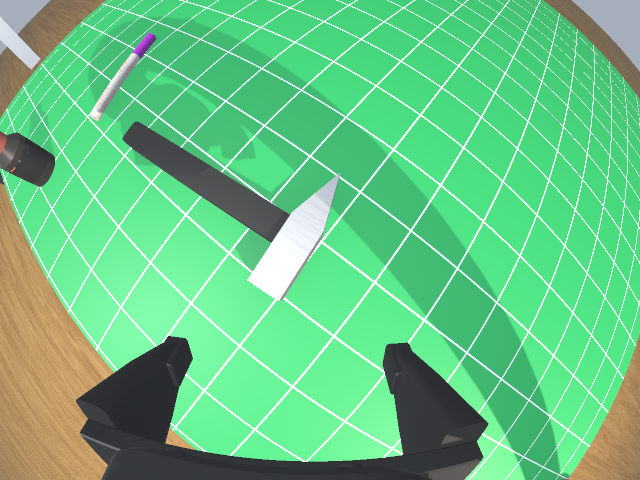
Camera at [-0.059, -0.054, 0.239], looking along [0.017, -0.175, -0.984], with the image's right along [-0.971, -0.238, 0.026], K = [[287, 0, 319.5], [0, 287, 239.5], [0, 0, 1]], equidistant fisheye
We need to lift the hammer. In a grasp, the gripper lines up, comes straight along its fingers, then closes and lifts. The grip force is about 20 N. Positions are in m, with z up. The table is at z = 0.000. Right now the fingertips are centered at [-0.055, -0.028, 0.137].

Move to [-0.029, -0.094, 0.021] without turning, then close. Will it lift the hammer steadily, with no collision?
No

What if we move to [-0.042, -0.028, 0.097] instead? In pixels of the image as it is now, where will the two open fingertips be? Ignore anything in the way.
[200, 326] and [340, 332]

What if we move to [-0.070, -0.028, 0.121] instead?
[236, 352] and [407, 352]

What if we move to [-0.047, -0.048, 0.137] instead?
[184, 293] and [377, 297]

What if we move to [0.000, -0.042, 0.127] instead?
[108, 276] and [251, 284]

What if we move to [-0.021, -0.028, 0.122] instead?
[140, 317] and [294, 329]

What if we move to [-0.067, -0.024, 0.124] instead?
[226, 361] and [399, 362]

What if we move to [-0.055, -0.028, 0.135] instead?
[192, 347] and [382, 353]

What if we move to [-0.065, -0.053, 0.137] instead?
[229, 295] and [424, 295]
